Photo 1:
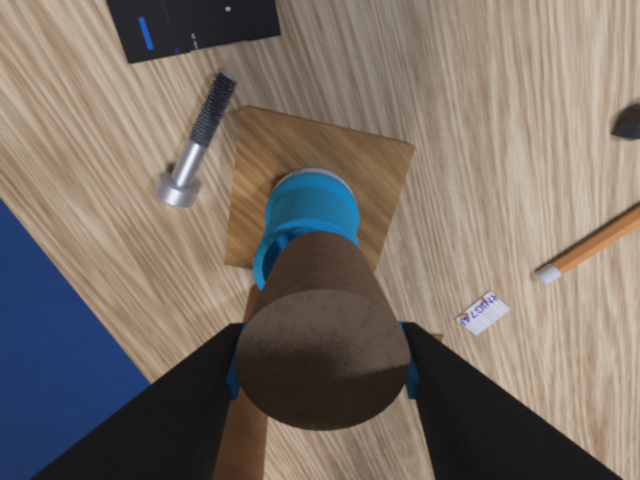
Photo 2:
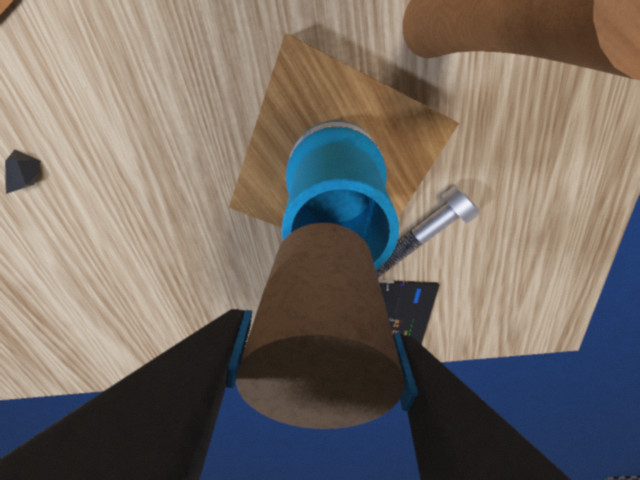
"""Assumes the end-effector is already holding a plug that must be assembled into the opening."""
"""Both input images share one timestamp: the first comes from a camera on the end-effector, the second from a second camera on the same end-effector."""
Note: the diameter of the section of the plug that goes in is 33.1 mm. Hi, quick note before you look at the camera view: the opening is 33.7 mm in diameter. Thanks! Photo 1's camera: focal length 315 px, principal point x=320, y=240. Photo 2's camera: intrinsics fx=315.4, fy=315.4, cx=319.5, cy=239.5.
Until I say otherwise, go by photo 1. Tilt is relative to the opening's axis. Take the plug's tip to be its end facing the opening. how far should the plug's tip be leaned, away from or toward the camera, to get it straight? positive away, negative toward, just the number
-4°
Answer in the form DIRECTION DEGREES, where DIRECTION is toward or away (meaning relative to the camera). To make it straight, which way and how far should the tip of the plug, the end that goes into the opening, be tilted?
toward 4
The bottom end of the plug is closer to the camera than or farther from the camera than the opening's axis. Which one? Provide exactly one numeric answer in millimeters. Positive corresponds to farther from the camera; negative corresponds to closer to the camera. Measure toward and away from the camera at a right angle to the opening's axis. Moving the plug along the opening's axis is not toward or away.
-5.0
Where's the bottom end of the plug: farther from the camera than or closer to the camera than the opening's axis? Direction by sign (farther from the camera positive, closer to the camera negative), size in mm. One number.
-5.0
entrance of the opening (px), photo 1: x=308, y=271
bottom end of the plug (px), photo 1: x=321, y=274
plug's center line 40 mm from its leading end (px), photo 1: x=322, y=360
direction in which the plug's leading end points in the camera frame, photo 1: [0.00, -0.34, 0.94]
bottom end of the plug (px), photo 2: x=323, y=263
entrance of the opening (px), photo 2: x=340, y=235
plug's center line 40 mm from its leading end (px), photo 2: x=319, y=381
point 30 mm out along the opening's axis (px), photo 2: x=344, y=293
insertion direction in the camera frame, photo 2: [0.02, -0.52, 0.86]
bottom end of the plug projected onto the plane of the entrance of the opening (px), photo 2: x=324, y=244
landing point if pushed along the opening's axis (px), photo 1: x=320, y=259
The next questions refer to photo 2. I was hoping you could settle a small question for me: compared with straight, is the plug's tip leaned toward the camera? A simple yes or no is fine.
Yes
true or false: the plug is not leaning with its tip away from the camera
true
